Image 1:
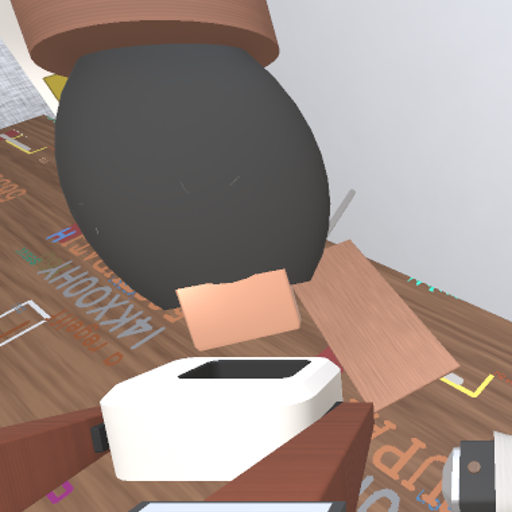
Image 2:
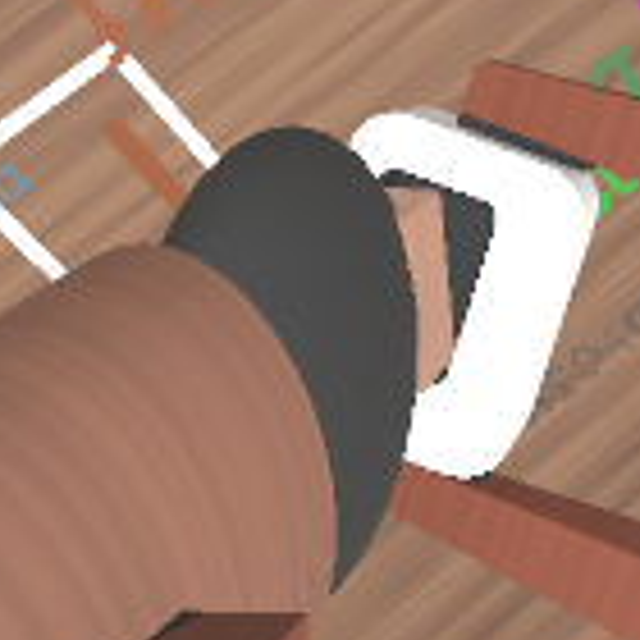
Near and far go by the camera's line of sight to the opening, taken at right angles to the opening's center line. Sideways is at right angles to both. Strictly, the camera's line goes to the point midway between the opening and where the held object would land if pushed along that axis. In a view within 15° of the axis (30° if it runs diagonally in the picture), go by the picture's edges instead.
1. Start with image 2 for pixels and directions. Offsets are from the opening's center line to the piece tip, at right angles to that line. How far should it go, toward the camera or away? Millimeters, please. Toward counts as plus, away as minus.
-1.4 mm
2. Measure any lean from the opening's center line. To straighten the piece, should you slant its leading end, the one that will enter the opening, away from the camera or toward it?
away
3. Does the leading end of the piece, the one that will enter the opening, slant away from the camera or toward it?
toward
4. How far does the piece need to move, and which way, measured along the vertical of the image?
1.2 mm toward the bottom
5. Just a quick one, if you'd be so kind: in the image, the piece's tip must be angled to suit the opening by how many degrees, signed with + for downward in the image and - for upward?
+5.8°
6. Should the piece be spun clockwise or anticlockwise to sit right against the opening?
clockwise
